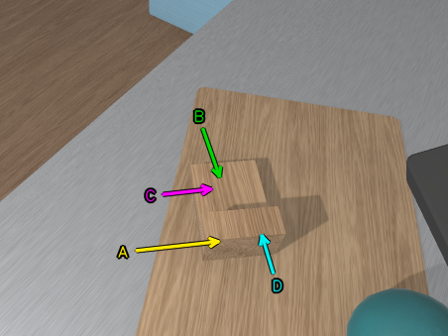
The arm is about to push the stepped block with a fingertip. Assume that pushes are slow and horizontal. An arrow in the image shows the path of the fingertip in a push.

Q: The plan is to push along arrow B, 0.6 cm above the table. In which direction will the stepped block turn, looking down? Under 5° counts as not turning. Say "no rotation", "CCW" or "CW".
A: no rotation
